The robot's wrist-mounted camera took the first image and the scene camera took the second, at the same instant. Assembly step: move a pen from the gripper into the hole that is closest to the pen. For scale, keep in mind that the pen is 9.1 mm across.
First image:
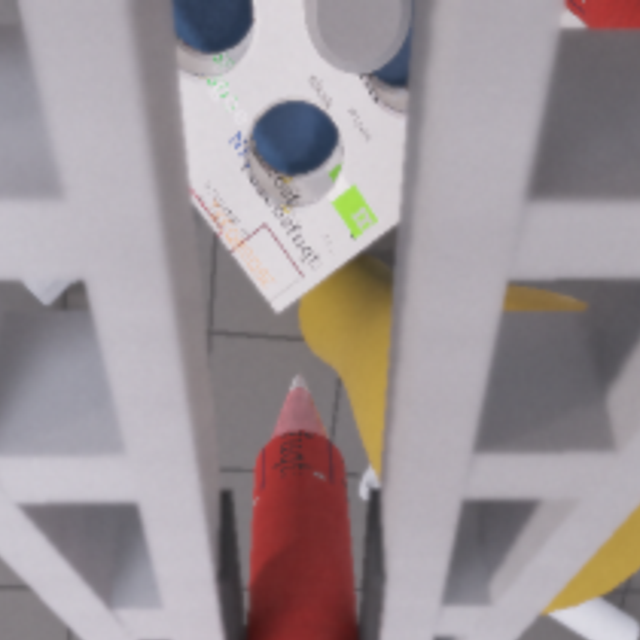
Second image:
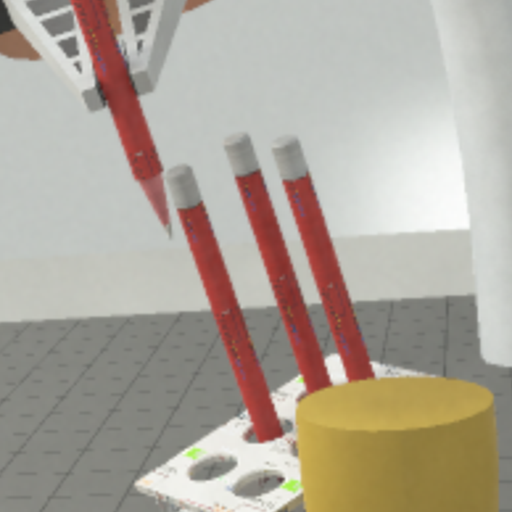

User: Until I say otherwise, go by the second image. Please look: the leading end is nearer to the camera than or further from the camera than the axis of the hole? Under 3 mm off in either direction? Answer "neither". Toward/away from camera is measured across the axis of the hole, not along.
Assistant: neither
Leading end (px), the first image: x=298, y=377
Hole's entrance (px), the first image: x=296, y=156
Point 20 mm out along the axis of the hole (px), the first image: x=296, y=190
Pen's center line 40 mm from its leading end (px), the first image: x=301, y=577
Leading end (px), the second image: x=172, y=239
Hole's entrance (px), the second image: x=259, y=481
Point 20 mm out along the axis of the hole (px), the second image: x=240, y=428
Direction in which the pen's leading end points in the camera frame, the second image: [0.34, 0.89, 0.31]
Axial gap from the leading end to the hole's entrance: 87.3 mm
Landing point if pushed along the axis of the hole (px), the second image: x=259, y=483
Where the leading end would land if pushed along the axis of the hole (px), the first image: x=295, y=164
